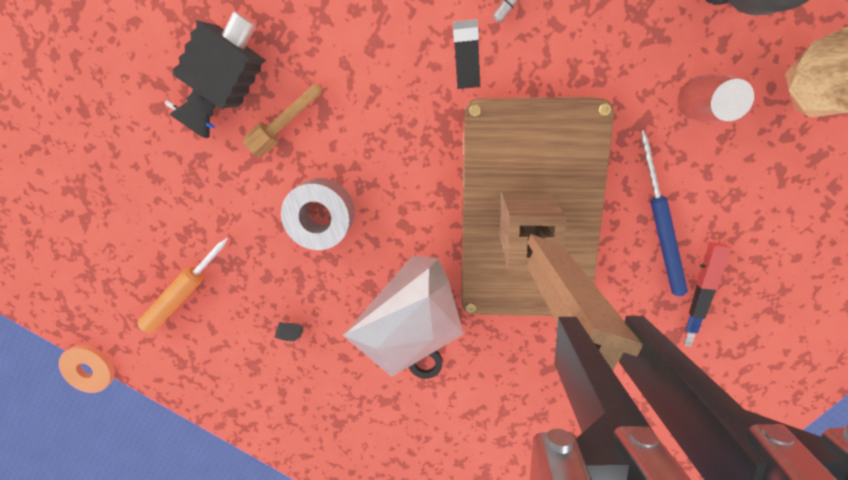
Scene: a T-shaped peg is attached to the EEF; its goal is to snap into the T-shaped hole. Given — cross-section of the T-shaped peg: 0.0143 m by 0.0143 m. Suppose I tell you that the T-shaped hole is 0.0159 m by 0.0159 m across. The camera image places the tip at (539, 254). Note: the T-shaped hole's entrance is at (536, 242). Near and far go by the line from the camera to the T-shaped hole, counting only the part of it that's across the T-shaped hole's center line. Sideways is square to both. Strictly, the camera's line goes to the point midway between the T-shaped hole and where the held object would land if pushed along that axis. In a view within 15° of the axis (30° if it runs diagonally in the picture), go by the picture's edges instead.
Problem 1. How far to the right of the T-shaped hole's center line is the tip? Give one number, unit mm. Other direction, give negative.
-1
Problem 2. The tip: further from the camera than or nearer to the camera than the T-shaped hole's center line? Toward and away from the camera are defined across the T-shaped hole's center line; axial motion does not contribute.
further
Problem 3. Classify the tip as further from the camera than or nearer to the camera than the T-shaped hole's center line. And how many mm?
2 mm further
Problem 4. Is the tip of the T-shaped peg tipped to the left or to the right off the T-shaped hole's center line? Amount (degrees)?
3° left
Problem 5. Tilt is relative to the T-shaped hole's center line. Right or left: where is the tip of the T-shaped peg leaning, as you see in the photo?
left
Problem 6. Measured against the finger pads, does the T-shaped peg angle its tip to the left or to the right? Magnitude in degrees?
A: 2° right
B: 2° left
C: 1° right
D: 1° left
A
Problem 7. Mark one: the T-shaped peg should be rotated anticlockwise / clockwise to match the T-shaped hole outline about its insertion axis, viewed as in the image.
anticlockwise
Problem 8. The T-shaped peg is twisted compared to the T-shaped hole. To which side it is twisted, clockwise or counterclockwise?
Clockwise
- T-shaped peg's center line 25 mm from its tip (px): (553, 275)
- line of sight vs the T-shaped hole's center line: 21°
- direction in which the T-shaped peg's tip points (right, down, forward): [0.02, -0.31, 0.95]
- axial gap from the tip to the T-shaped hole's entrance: 10 mm
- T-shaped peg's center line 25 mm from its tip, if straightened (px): (550, 276)
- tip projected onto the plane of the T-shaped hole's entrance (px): (536, 245)
